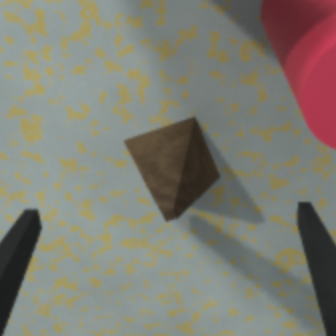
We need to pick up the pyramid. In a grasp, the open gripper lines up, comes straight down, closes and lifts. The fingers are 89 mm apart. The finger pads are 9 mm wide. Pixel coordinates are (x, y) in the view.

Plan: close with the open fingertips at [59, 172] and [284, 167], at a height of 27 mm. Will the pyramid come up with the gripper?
No
